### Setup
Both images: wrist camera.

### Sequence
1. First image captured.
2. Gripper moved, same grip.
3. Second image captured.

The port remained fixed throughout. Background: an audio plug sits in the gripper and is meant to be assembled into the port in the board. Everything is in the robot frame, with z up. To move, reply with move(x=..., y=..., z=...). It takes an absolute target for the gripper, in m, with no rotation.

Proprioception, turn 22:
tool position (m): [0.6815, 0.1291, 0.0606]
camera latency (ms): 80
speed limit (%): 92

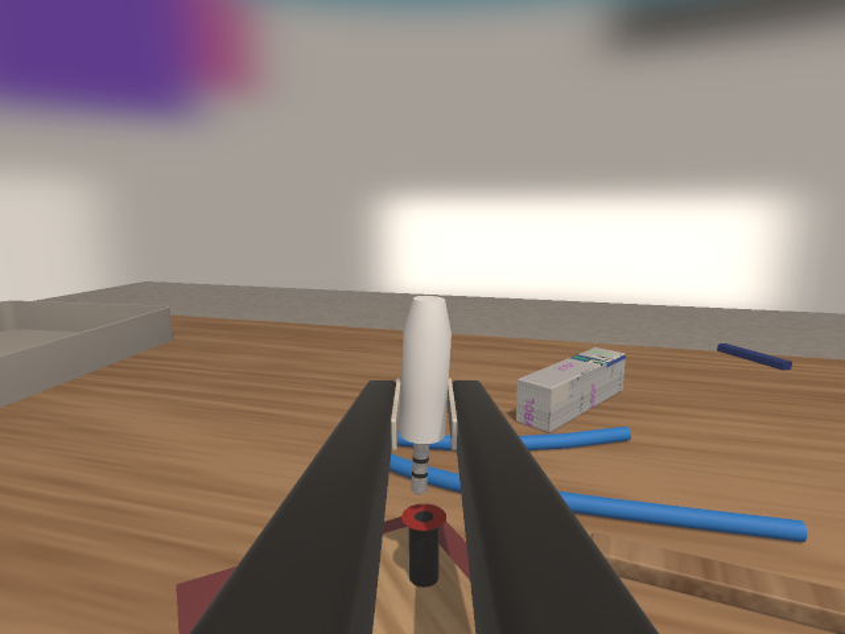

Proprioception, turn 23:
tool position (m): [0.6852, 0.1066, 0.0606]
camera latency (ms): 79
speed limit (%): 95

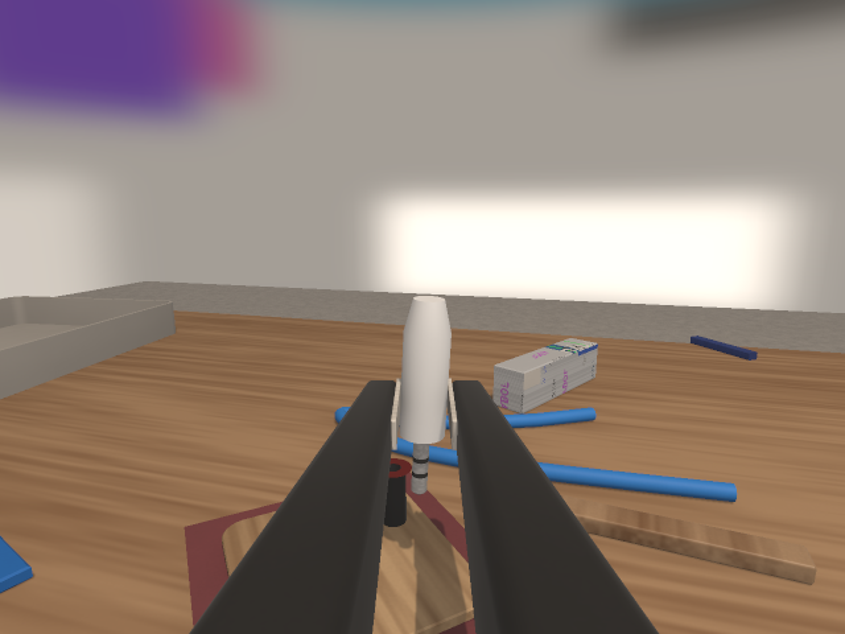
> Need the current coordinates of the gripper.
[0.6852, 0.1066, 0.0606]

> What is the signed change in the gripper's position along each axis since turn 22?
[0.0037, -0.0225, 0.0000]

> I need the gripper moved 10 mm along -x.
move(x=0.6752, y=0.1066, z=0.0606)

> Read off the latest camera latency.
79 ms
